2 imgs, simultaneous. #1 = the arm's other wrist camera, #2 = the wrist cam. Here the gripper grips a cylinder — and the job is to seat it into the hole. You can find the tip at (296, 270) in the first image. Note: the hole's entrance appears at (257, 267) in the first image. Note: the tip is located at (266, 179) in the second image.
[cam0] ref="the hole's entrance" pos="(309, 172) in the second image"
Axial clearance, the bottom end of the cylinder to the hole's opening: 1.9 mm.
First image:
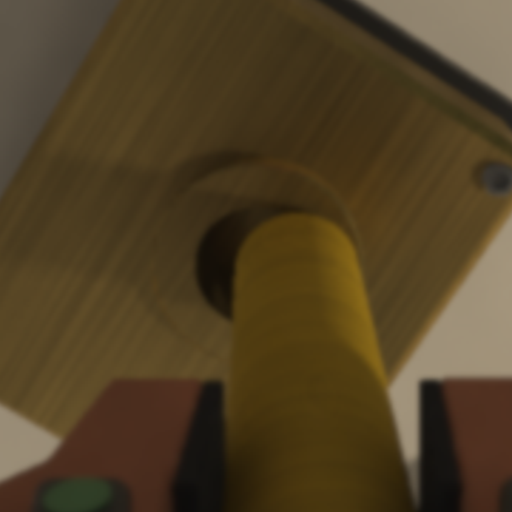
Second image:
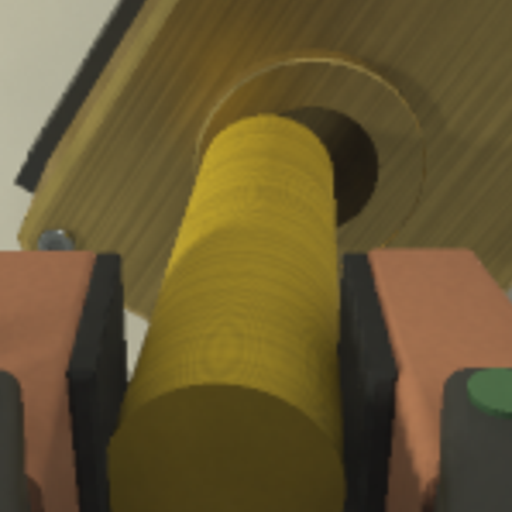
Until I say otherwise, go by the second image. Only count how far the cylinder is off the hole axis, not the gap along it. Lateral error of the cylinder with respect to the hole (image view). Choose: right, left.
Left
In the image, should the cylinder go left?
No
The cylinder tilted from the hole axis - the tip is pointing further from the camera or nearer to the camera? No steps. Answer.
Further
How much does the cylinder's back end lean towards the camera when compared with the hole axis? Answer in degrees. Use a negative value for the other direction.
4
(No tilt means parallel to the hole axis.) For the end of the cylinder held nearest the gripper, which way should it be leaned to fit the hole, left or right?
right
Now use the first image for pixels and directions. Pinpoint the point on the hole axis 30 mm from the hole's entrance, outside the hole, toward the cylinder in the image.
(236, 354)
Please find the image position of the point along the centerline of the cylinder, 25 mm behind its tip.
(304, 353)
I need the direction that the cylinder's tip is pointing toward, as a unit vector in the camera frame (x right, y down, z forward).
[-0.08, -0.24, 0.97]
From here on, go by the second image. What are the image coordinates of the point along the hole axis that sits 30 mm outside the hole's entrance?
(329, 277)
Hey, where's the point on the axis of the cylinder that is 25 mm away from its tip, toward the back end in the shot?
(256, 253)
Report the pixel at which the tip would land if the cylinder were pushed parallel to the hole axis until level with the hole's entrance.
(266, 173)
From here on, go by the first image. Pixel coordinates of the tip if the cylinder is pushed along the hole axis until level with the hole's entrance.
(297, 266)
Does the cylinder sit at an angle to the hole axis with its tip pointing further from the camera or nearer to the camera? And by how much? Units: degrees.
3° nearer
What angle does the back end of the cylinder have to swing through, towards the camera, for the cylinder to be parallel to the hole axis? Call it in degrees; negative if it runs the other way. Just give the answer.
3
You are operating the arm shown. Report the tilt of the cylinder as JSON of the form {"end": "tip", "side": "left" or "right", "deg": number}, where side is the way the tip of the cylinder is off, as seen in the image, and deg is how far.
{"end": "tip", "side": "left", "deg": 5}
